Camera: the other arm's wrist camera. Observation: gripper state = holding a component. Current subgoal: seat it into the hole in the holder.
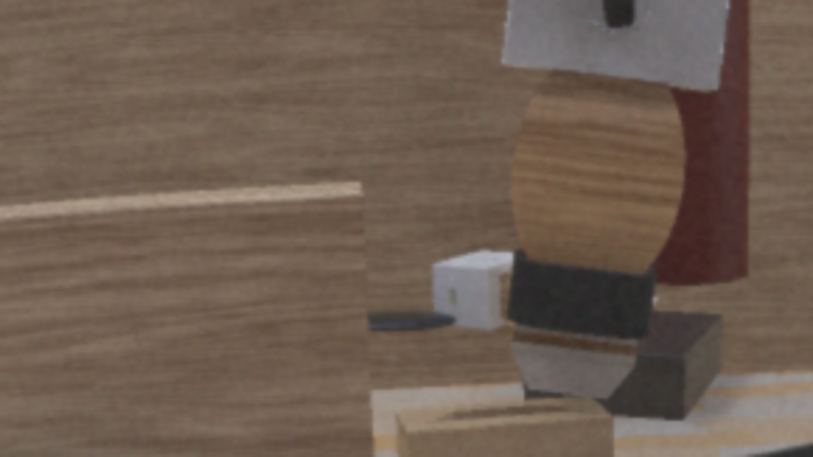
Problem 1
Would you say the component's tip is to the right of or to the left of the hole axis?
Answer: Right

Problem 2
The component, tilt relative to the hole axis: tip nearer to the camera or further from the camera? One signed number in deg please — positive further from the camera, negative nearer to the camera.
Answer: -2

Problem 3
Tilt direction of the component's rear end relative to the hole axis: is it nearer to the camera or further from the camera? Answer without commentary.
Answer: Further

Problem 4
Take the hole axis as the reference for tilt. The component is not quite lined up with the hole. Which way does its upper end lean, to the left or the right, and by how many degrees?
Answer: To the right, 8°

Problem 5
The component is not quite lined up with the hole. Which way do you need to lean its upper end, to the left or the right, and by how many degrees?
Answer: To the left, 8°

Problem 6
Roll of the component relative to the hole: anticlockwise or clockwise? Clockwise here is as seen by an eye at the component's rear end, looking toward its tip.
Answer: Clockwise

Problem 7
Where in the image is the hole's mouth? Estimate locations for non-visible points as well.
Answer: [503, 412]

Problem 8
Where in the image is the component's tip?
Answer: [568, 392]

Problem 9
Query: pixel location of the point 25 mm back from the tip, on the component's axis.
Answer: [586, 250]

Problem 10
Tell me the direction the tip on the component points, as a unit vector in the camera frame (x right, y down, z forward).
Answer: [-0.11, 0.95, 0.29]

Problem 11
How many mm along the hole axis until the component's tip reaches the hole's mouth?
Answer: 2 mm

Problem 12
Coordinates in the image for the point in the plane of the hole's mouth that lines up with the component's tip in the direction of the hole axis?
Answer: [568, 405]
